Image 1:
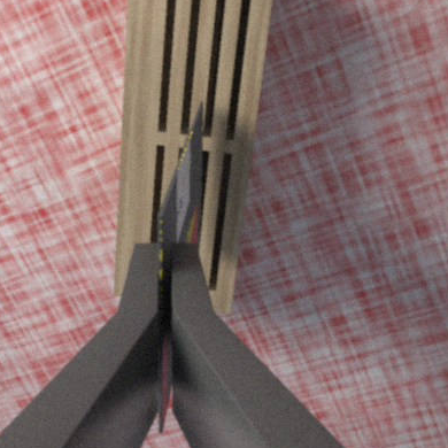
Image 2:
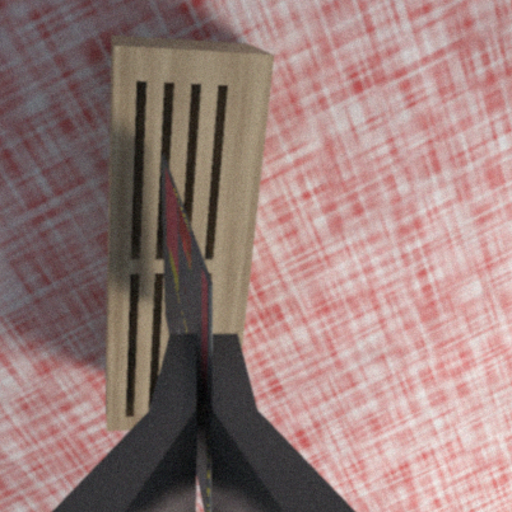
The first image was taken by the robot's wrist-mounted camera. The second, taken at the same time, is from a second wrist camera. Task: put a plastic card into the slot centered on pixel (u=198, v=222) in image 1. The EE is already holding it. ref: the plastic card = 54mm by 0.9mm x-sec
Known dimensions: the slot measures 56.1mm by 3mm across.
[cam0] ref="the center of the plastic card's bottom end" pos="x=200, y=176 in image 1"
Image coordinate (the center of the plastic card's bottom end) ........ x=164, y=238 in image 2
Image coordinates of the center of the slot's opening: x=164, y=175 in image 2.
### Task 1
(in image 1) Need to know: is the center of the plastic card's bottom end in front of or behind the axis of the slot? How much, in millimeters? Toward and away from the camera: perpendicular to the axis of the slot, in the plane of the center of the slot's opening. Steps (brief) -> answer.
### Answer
Image 1: tip at x=200, y=176, slot at x=198, y=222
Image 2: tip at x=164, y=238, slot at x=164, y=175
Let g be the gap along the axis, d the offset away from image 1's camera, and s the offset to the right in image 1
s ≈ -3.0 mm
In image 1 it looks -15.7 mm out along the axis: 0.46 g + 0.89 d + 0.01 s = -15.7
In image 2 it looks 18.4 mm out along the axis: 0.3 g - 0.84 d - 0.44 s = 18.4
Solving: g = 3.1 mm, d = -19.2 mm
Final answer: 19.2 mm in front

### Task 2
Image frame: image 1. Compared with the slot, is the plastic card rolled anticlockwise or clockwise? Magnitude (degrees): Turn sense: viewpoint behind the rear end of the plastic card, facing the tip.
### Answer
4 degrees anticlockwise
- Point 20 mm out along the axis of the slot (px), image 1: x=192, y=249
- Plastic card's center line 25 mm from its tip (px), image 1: x=192, y=206
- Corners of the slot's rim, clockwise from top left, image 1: x=201, y=150, x=209, y=151, x=195, y=288, x=187, y=286
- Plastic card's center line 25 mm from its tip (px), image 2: x=173, y=272
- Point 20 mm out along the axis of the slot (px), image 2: x=171, y=196
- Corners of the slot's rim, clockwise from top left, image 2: x=164, y=82, x=174, y=82, x=164, y=259, x=155, y=259
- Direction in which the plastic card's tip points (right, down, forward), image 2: [-0.16, -0.36, 0.92]
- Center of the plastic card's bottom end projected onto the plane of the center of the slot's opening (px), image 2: x=163, y=234
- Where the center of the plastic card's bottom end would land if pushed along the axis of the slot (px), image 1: x=201, y=173
